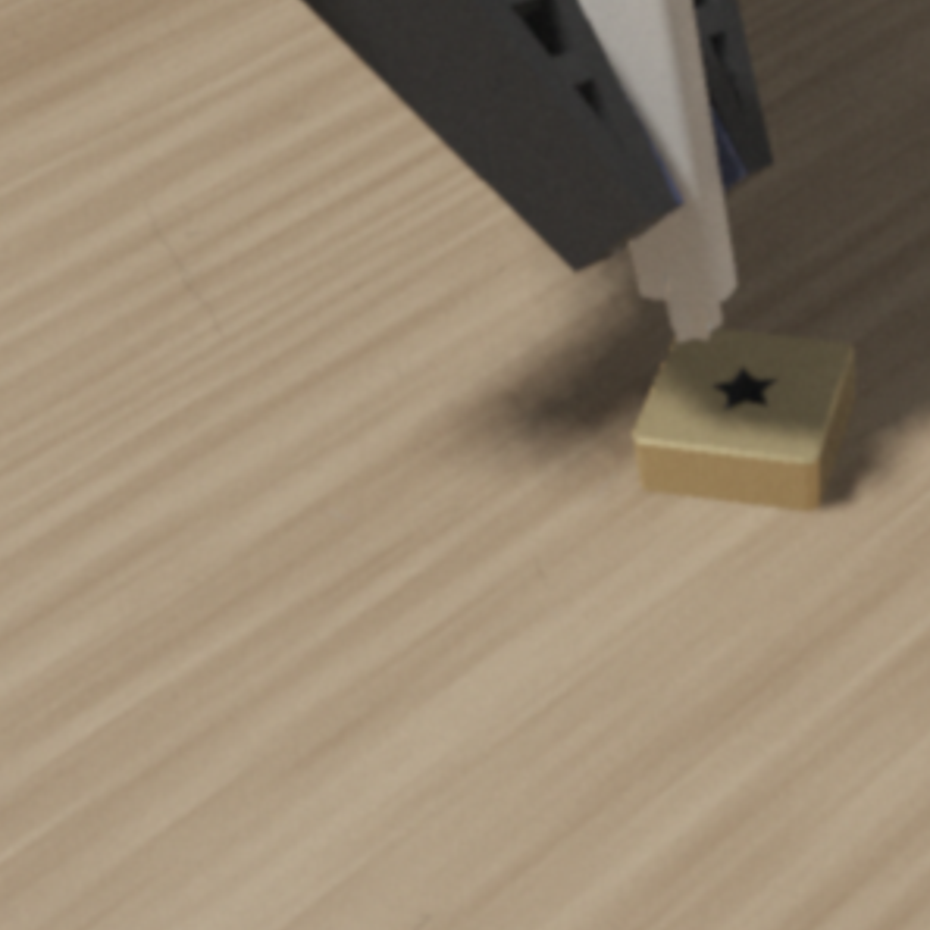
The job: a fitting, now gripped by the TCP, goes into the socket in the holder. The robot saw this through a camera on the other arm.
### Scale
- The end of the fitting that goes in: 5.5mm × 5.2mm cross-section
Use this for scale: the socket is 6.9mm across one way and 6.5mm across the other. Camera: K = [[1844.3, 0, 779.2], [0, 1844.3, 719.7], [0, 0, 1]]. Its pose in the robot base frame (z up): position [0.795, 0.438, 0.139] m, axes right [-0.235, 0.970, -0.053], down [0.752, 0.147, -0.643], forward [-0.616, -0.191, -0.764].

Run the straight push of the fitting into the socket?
No. Swing the fitting's top 4° right and 8° towards the camera, pivoting on its tip. Roll it 8° counterclockwise, as seen from its top. Shift the fitting 4.6 mm right and 2.8 mm away from the camera. Then guide it straight in.
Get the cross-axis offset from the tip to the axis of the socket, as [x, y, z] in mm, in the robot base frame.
[-4.1, 3.4, 0.0]
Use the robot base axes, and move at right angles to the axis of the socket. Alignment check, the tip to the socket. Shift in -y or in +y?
+y
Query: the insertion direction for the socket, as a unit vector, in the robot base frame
[0.00, 0.00, -1.00]
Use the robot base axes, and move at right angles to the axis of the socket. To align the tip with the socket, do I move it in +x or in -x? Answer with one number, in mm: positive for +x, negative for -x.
-4.1
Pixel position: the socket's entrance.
(744,389)
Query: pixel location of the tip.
(696,330)
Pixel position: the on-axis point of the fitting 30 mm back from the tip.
(644,49)
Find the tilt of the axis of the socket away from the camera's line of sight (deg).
50°
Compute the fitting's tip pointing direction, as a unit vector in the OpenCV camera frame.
[0.13, 0.73, 0.67]
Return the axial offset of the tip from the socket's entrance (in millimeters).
10.8 mm
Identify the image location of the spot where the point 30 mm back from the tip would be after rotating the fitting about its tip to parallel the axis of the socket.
(667,67)
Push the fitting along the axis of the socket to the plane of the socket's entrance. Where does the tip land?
(704,410)
